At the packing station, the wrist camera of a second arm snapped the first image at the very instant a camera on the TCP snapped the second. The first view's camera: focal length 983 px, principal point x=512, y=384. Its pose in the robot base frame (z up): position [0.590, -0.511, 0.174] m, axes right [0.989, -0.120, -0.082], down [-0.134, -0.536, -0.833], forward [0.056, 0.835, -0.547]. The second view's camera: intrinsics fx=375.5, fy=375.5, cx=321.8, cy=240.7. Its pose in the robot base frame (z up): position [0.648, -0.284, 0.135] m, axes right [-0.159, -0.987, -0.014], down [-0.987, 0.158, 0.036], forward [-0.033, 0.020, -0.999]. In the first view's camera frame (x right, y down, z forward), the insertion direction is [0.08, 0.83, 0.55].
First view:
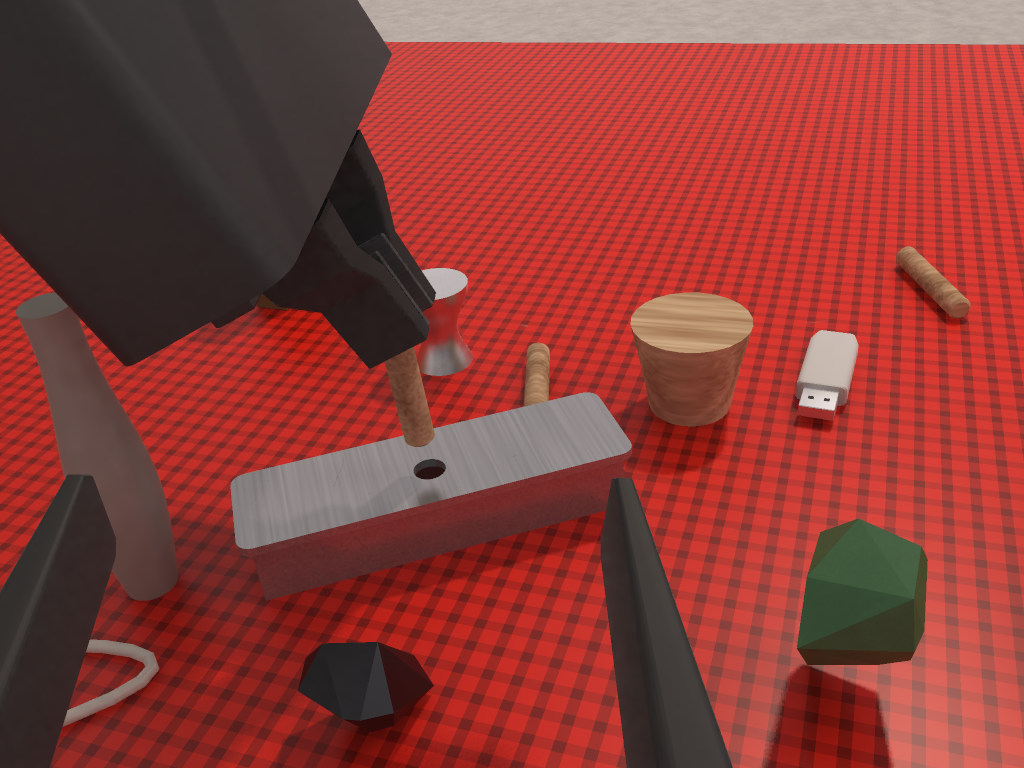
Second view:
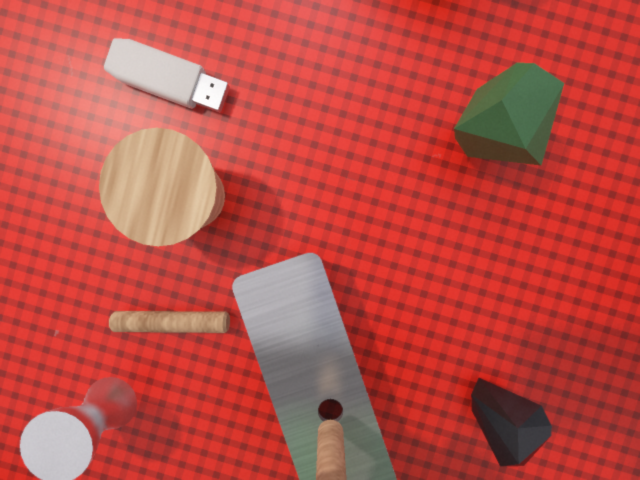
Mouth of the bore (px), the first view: x=429, y=469
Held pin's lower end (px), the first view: x=420, y=440
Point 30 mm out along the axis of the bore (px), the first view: x=416, y=386
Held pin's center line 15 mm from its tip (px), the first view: x=410, y=398
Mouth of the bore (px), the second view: x=330, y=411
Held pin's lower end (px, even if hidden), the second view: x=330, y=429
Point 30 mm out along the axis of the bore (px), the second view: x=331, y=459
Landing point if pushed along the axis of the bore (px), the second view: x=330, y=414
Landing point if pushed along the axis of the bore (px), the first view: x=425, y=469

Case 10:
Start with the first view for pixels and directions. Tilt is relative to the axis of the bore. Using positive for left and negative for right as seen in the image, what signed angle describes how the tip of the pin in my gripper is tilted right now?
-3.8°

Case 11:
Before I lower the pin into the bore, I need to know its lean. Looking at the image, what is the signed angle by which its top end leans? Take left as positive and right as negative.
3.8°

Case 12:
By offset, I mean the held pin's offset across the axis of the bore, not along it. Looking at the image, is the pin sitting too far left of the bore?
Yes

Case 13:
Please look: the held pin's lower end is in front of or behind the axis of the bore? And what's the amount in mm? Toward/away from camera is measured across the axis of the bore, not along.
0.3 mm behind

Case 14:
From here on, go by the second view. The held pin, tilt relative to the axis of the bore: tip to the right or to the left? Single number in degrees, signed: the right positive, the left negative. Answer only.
0.0

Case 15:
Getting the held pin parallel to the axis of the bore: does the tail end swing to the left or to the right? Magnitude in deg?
0.0°
